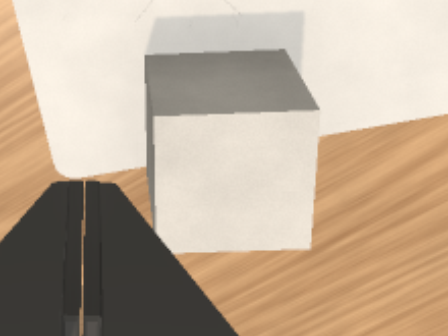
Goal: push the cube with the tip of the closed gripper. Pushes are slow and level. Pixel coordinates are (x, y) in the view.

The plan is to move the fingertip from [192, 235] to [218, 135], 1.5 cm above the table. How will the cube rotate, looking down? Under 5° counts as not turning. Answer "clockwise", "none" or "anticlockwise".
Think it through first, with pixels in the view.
In the view, it goes mostly up.
The center of mass is at [223, 147]. Projected to the push's height, it's at [218, 129].
The push's line passes through the center of mass.
Pushing up, through the center of mass, slides it with almost no turn.
Answer: none
